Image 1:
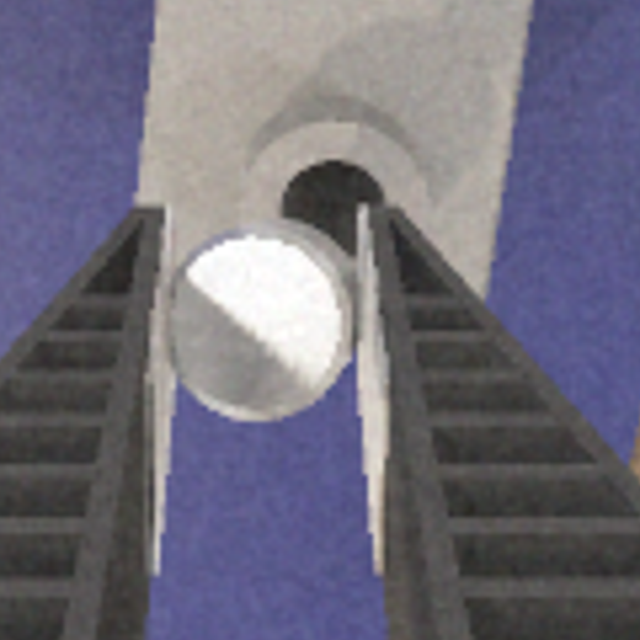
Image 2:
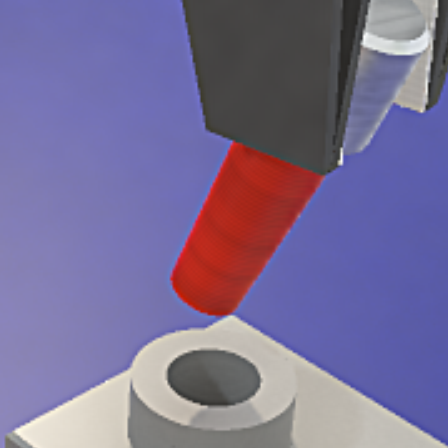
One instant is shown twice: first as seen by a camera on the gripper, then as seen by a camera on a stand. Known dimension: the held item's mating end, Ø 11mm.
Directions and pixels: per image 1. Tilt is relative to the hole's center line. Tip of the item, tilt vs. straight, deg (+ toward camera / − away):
-20°

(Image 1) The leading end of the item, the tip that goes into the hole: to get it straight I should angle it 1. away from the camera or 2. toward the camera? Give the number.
2

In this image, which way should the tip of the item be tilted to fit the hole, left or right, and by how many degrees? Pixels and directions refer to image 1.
Left, 5 degrees

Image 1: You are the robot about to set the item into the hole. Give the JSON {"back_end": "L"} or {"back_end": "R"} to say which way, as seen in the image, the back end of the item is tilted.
{"back_end": "L"}

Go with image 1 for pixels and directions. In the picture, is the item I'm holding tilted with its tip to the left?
No

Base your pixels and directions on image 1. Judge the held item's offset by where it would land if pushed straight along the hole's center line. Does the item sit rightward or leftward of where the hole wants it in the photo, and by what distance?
Leftward, 3.2 mm

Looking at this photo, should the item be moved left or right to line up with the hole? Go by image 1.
It should be moved right.

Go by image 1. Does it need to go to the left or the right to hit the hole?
right

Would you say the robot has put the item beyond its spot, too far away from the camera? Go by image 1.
Yes
